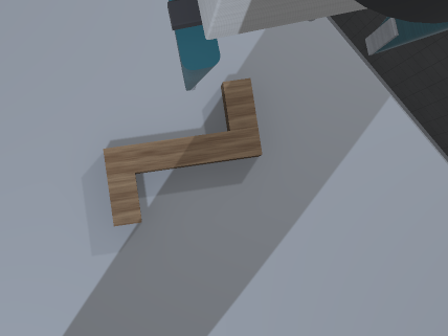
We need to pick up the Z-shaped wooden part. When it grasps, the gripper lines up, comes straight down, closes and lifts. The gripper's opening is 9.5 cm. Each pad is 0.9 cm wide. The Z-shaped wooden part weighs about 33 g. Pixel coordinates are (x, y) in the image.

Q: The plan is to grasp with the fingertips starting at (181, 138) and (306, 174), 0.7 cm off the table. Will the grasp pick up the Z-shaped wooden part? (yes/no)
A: no
